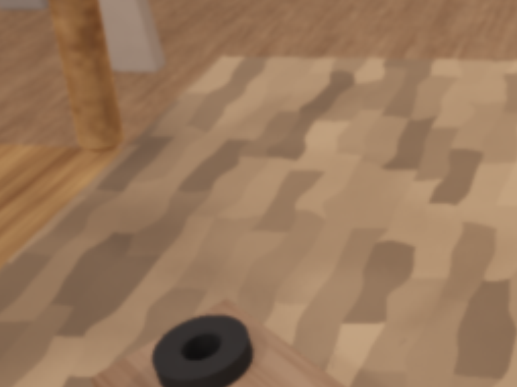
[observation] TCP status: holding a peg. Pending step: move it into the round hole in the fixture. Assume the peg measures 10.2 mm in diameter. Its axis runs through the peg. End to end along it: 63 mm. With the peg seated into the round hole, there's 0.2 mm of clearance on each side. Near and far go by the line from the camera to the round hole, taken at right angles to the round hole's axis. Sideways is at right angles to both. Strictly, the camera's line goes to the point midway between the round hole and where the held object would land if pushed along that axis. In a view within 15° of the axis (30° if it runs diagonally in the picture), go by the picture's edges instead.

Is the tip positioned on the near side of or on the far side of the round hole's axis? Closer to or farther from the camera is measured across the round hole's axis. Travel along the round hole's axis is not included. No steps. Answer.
far side

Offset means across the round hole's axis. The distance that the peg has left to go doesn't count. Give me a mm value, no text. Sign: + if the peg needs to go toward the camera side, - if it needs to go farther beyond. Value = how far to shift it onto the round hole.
9.4

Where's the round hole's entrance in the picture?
[200, 345]

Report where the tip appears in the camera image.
[103, 146]

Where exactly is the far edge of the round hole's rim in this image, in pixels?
[196, 334]

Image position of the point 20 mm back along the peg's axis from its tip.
[87, 66]

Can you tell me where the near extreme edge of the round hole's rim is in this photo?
[204, 357]

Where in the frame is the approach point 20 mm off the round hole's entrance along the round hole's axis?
[182, 288]

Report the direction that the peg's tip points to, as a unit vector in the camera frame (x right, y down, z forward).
[0.00, 0.91, 0.42]

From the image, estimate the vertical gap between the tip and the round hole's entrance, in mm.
59.9 mm

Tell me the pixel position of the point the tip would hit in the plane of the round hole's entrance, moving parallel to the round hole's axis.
[168, 334]
